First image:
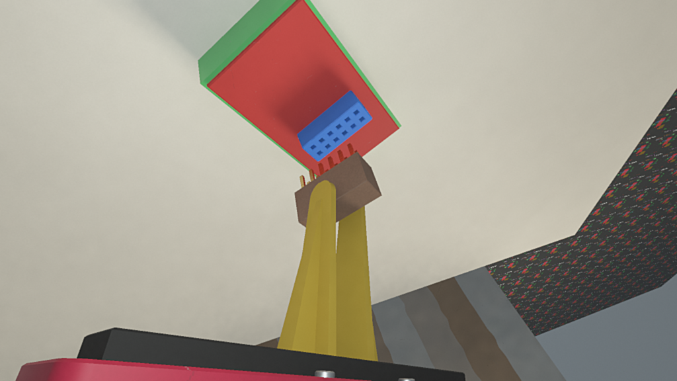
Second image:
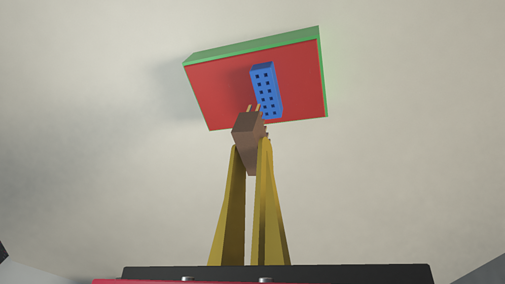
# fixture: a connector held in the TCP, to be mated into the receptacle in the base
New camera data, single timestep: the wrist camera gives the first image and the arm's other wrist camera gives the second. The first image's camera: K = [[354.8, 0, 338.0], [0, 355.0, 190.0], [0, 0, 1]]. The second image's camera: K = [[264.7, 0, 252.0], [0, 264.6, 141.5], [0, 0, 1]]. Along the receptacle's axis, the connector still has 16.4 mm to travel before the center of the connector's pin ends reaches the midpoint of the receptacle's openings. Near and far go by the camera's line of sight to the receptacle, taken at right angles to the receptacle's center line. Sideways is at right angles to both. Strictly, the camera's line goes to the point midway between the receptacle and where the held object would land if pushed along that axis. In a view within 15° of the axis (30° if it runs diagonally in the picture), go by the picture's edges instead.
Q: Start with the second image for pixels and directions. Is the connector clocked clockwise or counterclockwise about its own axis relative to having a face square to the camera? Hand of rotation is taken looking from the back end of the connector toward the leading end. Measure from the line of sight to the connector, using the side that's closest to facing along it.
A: counterclockwise

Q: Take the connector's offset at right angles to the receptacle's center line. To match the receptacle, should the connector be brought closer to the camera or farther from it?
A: Closer

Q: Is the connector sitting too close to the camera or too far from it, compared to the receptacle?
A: Too far

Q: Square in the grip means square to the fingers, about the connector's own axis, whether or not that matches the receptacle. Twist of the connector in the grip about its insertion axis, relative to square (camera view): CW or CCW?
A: CW

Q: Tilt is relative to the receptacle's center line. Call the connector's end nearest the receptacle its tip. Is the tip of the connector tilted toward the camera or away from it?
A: toward

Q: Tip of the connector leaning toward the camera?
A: Yes
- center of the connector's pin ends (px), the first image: [328, 164]
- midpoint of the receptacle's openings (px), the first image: [337, 133]
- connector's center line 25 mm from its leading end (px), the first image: [339, 206]
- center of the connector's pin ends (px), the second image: [260, 123]
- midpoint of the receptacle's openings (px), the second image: [266, 95]
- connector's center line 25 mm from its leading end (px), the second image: [250, 153]
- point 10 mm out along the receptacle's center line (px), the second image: [263, 103]
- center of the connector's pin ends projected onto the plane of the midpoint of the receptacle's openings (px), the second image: [264, 109]
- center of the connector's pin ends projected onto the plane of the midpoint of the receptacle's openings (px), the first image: [318, 142]

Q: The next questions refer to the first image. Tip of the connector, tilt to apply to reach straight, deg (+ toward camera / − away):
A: 3°

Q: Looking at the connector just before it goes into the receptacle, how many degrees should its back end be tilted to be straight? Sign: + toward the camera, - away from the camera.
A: -3°
